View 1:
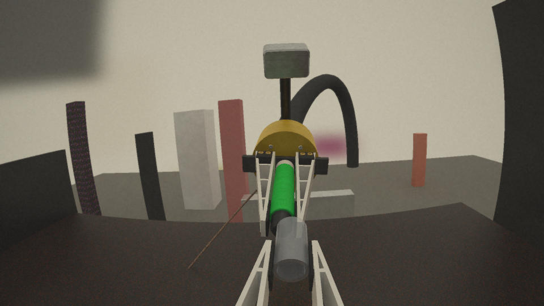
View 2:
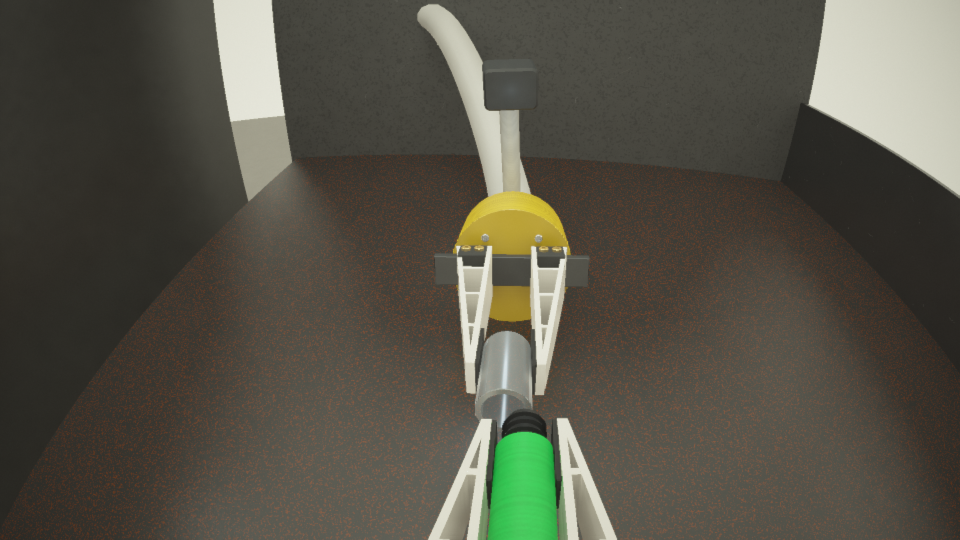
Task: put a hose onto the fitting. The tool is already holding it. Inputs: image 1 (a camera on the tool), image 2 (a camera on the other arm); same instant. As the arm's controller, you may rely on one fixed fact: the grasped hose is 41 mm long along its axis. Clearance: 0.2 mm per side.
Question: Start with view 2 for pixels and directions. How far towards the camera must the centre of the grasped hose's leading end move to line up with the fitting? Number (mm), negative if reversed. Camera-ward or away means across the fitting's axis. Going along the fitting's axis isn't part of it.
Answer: -4

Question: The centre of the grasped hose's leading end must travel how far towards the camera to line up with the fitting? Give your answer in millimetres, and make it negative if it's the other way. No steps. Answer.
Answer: -4

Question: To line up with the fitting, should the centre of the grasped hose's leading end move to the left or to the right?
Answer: Right

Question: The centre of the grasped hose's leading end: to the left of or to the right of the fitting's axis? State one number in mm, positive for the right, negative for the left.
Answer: -8
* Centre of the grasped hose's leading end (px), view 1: (291, 228)
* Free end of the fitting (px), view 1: (280, 231)
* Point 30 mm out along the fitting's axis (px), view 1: (278, 261)
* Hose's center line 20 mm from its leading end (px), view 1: (291, 247)
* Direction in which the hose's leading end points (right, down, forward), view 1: [0.08, -0.37, 0.93]
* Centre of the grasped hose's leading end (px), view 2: (503, 411)
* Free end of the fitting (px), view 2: (524, 421)
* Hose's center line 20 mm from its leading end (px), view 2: (505, 379)
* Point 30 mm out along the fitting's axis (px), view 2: (524, 374)
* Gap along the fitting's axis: 1 mm
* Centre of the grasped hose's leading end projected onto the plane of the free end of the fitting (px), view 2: (503, 413)
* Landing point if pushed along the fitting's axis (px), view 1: (291, 227)
